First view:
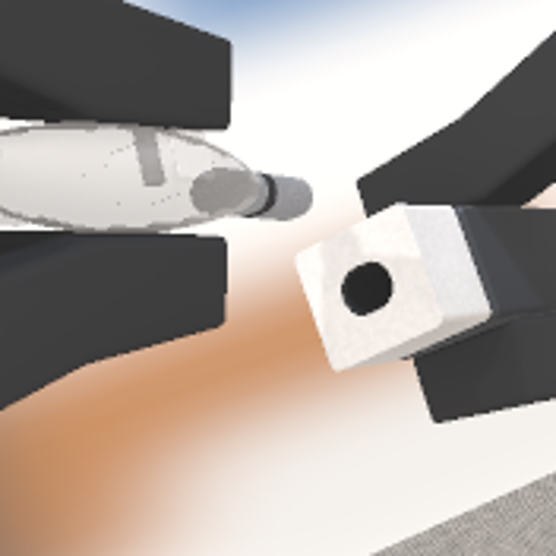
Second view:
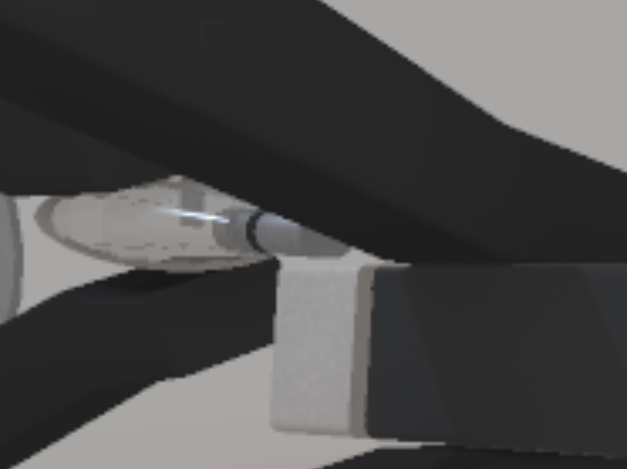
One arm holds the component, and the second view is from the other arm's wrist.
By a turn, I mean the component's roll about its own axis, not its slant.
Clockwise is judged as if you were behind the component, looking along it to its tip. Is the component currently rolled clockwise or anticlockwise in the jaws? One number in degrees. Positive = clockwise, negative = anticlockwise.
-20.3
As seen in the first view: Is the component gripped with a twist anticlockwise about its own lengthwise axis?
yes
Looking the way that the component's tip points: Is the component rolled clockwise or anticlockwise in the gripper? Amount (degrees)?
anticlockwise, 20.3°
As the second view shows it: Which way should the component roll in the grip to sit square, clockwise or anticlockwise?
anticlockwise
